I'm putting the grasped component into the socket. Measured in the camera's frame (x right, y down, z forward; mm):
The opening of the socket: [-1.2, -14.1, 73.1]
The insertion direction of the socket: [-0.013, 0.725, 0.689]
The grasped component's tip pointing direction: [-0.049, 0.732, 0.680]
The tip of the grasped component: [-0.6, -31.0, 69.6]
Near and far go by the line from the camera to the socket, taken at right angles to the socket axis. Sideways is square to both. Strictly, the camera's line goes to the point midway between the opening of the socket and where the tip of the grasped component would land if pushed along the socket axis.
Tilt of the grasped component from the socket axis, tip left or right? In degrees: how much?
Left, 2.1°

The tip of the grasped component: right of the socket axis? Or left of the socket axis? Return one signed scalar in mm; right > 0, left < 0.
0.5

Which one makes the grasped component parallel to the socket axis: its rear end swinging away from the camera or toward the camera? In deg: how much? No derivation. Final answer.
Toward, 0.6°

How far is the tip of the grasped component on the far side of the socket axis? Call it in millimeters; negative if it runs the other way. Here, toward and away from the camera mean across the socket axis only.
9.1
